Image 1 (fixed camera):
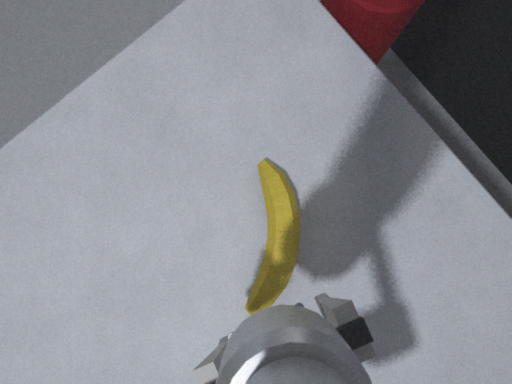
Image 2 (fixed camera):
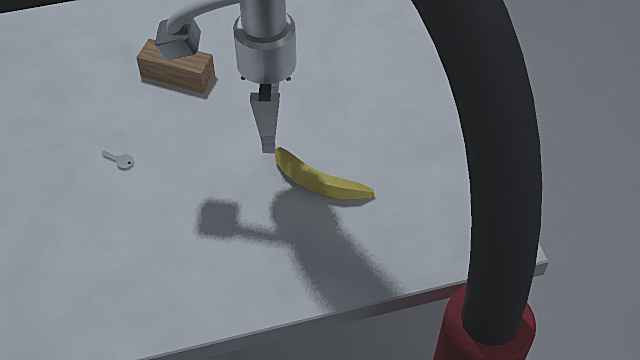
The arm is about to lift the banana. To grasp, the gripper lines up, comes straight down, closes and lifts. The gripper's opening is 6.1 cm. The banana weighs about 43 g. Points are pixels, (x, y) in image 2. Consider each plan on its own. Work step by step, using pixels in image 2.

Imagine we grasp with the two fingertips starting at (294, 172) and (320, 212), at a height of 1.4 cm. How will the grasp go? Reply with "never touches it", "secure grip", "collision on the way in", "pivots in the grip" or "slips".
Way in: a finger hits the banana at (299, 166).
Answer: collision on the way in

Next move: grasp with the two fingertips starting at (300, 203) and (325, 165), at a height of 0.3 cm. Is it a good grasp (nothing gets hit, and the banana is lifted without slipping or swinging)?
Way in: clear.
The fingers overlap it by 2.0 cm from their tips.
Width at the pads: 2.7 cm
Once gripped, the pads press on it head-on.
Weight: about 43 g
Center of mass: (317, 178), 0.5 cm horizontally from the middle of where it's gripped
The pads can hold that.
Answer: Yes
